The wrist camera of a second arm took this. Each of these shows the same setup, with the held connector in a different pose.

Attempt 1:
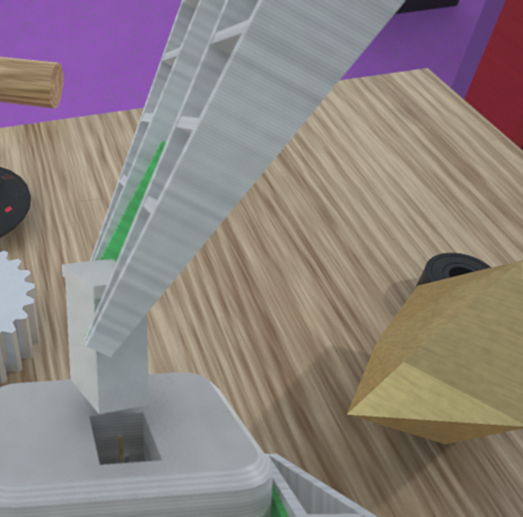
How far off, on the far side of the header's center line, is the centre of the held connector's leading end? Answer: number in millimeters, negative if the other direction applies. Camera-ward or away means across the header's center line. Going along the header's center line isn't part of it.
7.8
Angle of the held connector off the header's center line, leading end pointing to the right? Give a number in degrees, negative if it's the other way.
0
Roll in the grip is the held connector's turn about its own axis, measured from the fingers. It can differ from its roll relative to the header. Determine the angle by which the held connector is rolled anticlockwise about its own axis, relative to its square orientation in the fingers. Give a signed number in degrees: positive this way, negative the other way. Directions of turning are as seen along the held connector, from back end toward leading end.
15
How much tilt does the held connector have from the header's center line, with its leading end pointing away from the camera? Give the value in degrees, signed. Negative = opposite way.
-1
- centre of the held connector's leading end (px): [107, 393]
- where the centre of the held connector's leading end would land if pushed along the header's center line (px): [108, 414]
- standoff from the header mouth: 3.9 mm

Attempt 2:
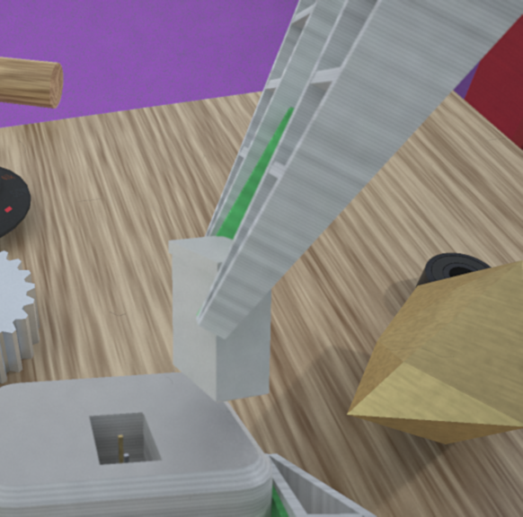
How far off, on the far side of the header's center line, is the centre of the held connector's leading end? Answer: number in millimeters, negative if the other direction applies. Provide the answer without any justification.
3.1
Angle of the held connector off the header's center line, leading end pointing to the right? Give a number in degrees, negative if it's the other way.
0
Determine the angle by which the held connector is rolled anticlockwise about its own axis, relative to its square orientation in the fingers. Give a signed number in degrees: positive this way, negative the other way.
22
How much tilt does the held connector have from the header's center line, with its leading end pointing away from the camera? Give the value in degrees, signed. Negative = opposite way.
0
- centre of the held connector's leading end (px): [218, 379]
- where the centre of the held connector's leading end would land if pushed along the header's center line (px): [217, 430]
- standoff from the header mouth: 8.6 mm

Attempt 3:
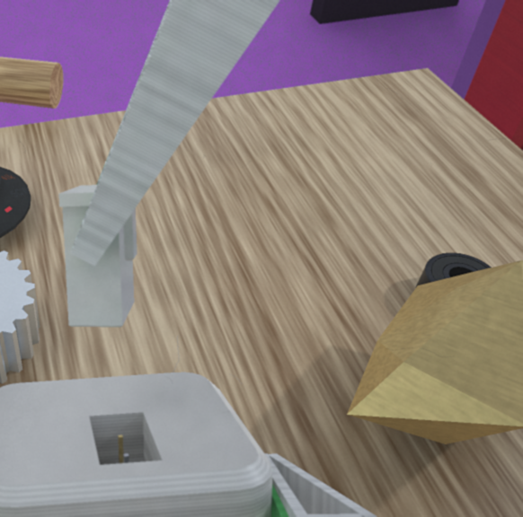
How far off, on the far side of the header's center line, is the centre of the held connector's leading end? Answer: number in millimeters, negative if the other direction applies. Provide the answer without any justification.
9.8
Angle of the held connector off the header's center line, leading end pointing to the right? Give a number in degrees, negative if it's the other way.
1
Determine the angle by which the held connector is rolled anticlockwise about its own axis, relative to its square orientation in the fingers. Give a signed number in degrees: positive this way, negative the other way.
-8
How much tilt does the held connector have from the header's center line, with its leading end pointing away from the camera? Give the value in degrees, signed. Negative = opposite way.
-3
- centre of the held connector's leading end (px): [103, 314]
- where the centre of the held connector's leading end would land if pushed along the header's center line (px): [106, 409]
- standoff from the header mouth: 17.1 mm

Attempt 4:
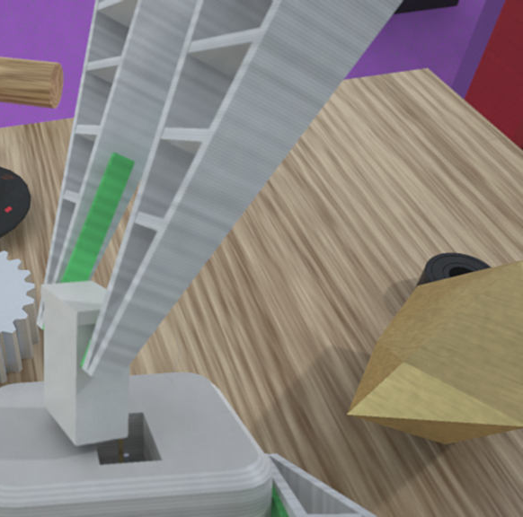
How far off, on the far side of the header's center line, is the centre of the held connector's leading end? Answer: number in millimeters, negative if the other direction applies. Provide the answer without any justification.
1.9
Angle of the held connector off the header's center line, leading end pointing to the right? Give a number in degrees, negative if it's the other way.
-3
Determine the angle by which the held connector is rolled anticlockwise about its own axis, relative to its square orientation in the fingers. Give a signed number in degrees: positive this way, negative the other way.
0
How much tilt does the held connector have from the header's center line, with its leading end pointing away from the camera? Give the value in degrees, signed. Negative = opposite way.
-1
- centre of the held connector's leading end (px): [83, 421]
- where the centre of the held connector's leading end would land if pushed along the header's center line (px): [84, 431]
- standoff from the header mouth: 1.8 mm

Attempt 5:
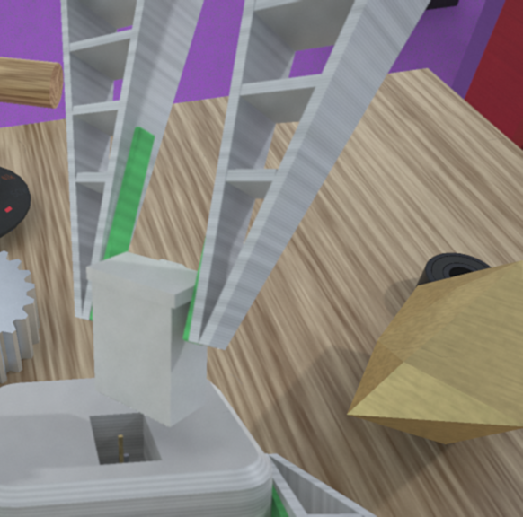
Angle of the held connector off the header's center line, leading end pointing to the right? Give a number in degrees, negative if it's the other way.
-1
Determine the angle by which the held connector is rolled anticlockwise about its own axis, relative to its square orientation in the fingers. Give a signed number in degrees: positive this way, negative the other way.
0
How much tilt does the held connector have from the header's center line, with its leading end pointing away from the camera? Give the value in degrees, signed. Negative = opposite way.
6
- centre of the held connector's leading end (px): [149, 398]
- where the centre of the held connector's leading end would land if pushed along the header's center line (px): [149, 436]
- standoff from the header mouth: 6.5 mm

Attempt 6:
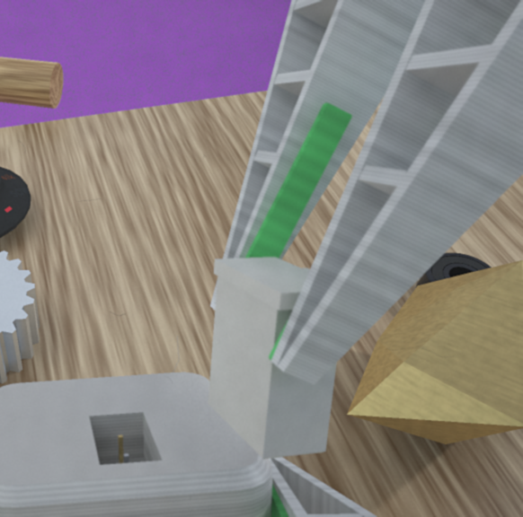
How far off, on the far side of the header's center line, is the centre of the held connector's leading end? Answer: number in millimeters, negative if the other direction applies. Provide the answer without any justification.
-12.1
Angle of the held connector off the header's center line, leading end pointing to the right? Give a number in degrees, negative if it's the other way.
-4
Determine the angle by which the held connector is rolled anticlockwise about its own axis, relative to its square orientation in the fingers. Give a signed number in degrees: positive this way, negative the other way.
7
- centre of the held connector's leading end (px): [262, 427]
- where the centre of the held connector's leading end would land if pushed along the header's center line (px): [261, 487]
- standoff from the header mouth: 8.7 mm

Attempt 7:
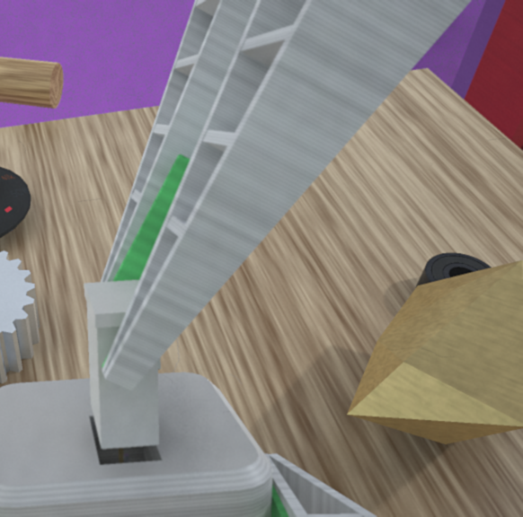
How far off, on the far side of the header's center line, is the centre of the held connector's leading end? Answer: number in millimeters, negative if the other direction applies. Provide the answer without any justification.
0.0
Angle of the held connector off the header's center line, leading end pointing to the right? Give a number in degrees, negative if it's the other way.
0
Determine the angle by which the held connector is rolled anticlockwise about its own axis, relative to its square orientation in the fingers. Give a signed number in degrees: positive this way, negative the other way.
0
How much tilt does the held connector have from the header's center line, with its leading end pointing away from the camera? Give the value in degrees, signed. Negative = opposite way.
0
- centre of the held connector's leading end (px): [122, 424]
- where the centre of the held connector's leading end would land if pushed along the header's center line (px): [123, 436]
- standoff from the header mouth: 2.1 mm

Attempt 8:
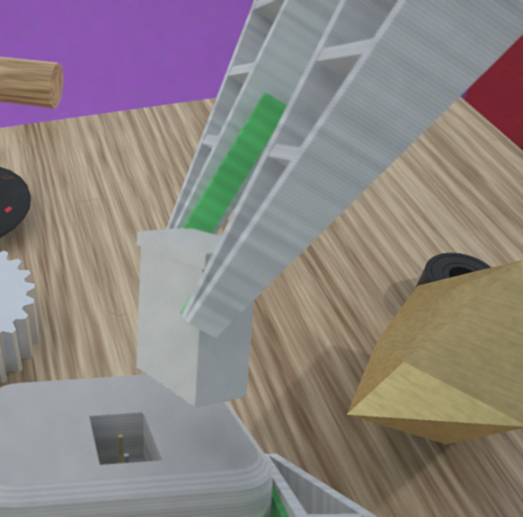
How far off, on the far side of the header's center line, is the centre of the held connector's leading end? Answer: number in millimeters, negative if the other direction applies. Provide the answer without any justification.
-5.2
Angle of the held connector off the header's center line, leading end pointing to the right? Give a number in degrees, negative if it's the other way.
-3
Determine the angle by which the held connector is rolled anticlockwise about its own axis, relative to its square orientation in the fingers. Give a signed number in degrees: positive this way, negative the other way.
21
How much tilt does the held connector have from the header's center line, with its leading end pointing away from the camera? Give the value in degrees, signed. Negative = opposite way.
-1
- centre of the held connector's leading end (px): [188, 382]
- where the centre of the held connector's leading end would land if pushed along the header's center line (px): [188, 455]
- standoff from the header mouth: 11.5 mm
